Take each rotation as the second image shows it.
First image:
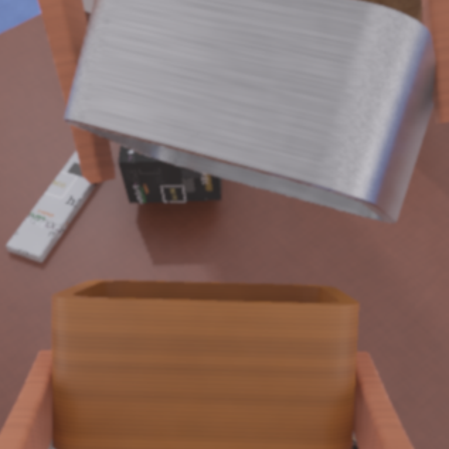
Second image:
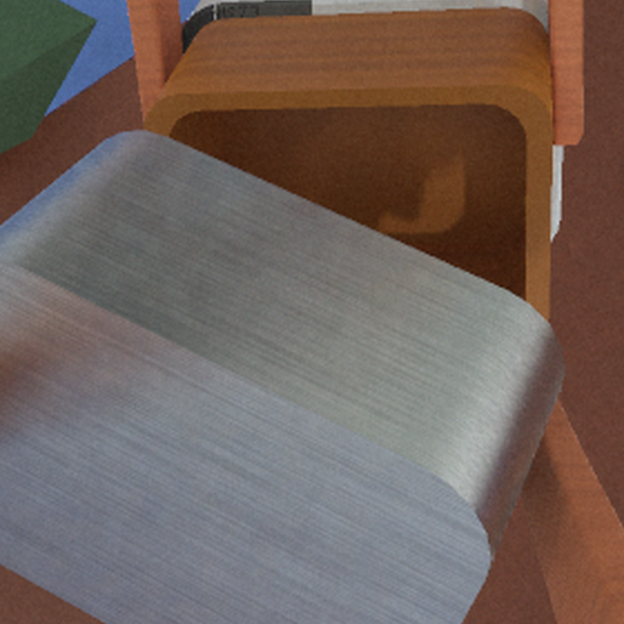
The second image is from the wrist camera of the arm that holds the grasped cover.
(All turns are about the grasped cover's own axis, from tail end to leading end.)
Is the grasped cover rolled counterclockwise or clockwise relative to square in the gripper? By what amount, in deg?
clockwise, 9°
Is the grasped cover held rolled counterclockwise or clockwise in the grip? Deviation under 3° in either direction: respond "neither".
clockwise
